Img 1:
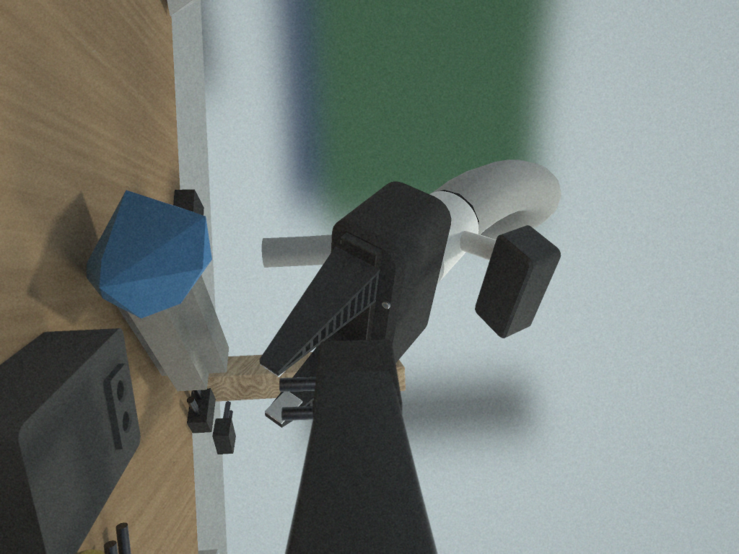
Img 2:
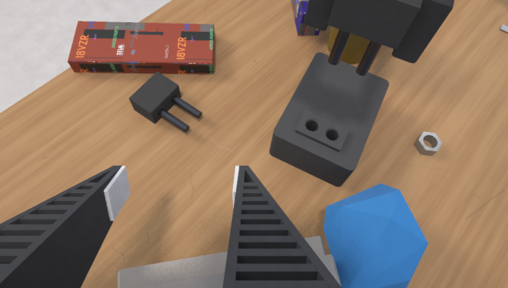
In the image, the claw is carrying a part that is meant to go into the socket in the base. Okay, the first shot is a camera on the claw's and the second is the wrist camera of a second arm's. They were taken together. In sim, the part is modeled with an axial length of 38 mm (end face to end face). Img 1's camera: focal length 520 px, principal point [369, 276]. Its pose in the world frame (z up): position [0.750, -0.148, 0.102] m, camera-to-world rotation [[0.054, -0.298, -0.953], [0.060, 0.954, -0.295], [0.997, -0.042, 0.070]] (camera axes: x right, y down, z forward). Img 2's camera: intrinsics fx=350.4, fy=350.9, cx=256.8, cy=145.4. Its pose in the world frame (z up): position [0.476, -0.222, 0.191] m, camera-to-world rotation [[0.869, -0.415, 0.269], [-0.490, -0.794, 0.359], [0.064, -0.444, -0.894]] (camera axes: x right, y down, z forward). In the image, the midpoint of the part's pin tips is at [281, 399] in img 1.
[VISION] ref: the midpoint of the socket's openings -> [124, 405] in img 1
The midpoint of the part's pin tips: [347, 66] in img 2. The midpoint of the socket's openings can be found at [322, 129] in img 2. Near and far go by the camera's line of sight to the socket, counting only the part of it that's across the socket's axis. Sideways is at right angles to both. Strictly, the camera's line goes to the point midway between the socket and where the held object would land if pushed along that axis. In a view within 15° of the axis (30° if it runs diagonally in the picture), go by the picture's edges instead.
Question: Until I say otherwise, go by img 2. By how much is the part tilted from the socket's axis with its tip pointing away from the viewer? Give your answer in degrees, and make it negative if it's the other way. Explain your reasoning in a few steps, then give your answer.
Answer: If it were straight, the part would be seen about 43° from end-on
It's seen about 45° from end-on
Its rear end leans 45 - 43 = 2° away from the viewer, so its tip points toward the viewer
Answer: -2
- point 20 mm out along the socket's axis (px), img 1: [183, 402]
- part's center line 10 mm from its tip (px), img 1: [309, 398]
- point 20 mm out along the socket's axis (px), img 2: [331, 109]
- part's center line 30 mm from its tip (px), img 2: [375, 3]
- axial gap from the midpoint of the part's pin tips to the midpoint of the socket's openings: 53.5 mm
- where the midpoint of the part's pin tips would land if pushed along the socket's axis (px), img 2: [318, 130]
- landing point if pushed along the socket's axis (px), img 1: [126, 408]

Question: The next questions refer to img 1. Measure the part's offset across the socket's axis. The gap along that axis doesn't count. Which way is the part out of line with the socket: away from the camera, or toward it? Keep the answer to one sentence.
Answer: It is out of line away from the camera.

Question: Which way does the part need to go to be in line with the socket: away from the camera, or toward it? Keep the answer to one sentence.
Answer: It needs to go toward the camera.
